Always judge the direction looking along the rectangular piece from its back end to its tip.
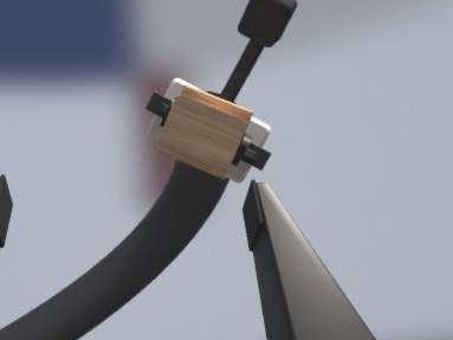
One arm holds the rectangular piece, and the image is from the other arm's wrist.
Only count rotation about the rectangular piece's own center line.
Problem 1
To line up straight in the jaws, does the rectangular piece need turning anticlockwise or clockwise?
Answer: Anticlockwise

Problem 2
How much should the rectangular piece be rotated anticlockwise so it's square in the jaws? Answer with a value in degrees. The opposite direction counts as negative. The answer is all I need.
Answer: +6
